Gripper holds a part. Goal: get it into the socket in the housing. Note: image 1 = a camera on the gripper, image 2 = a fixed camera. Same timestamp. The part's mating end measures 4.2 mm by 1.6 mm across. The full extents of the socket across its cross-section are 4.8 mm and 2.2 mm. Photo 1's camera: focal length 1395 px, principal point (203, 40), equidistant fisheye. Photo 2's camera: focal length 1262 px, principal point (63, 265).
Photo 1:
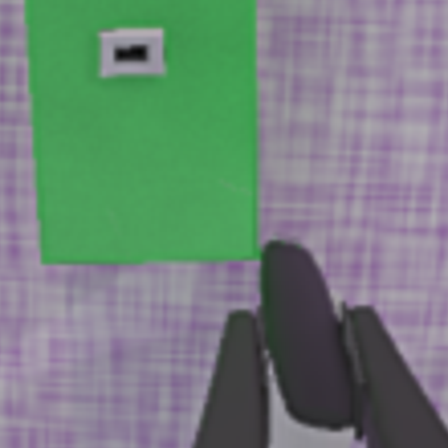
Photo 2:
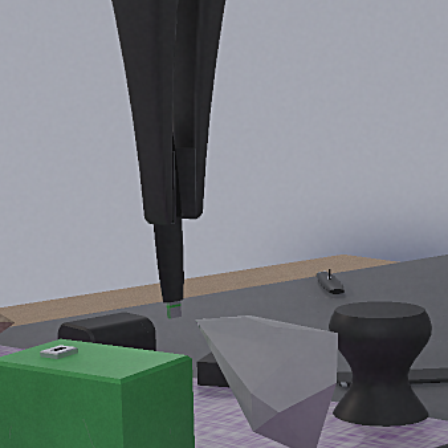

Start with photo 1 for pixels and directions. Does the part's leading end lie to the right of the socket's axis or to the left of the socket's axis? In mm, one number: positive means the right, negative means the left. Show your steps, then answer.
Tip at (285, 239), socket at (131, 54)
Gap along the axis ≈ 8.1 mm
Pushed straight in, it lands at (282, 219)
Its miss has a component of 143.4 px to the right
Scale that way ≈ 6.57 px/mm
Offset = 143.4 / 6.57 = 21.8 mm
Final answer: 21.8
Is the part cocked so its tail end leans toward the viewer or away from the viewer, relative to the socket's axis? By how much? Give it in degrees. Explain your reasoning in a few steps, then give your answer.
If it were straight, the part would be seen about 23° from end-on
It's seen about 20° from end-on
Its tail end leans 23 - 20 = 3° toward the viewer, so its tip points away from the viewer
Final answer: Toward, 3°
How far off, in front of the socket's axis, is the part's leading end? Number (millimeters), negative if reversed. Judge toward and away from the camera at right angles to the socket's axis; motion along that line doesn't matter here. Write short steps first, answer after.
Photo 1: tip at (285, 239), socket at (131, 54)
Photo 2: tip at (174, 317), socket at (58, 349)
Let g be the gap along the axis, d the offset away from photo 1's camera, and s the offset to the right in photo 1
s ≈ 21.8 mm
In photo 1 it looks 24.1 mm out along the axis: 0.26 g + 0.95 d - 0.19 s = 24.1
In photo 2 it looks 7.8 mm out along the axis: 0.98 g - 0.14 d + 0.17 s = 7.8
Solving: g = 8.1 mm, d = 27.5 mm
Final answer: -27.5
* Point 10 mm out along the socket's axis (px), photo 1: (128, 72)
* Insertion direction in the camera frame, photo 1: [-0.01, -0.25, 0.97]
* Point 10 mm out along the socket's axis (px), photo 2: (57, 316)
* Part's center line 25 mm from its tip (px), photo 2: (168, 235)
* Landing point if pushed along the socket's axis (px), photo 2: (175, 343)
